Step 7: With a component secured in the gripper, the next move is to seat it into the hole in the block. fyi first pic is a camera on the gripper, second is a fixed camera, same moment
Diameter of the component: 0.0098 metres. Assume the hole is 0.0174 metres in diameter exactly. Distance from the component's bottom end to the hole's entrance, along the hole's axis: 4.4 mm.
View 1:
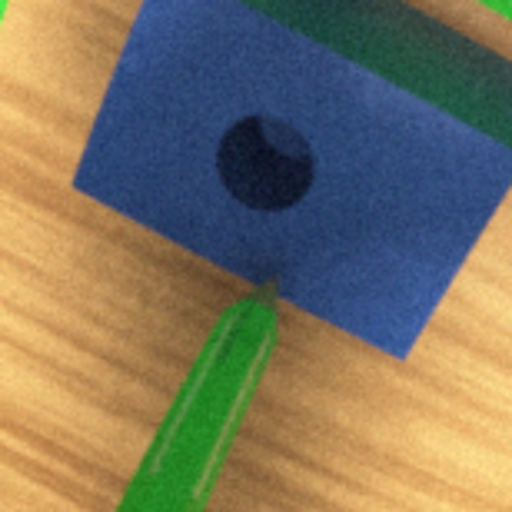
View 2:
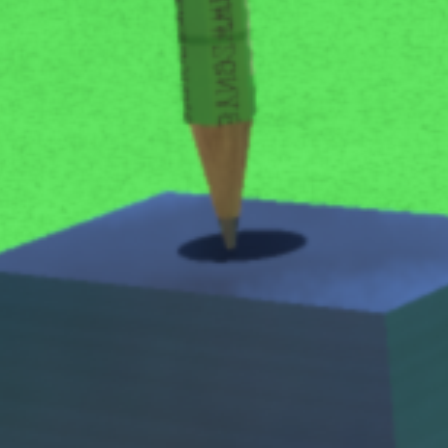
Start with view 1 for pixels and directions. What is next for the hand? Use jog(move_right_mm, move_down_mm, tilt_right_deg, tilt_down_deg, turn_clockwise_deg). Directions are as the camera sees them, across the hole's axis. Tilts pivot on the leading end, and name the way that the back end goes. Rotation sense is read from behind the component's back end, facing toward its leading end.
jog(-0.6, -18.9, 0, 0, 0)
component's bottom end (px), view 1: (275, 276)
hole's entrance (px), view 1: (265, 164)
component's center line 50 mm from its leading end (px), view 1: (188, 450)
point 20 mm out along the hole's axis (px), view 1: (230, 210)
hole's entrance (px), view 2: (242, 245)
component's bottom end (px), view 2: (230, 248)
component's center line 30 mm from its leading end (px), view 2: (213, 15)
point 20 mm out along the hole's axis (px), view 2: (230, 97)
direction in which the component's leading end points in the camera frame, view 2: [0.07, 0.99, 0.07]
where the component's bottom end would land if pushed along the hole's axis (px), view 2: (233, 281)
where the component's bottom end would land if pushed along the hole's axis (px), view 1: (281, 265)
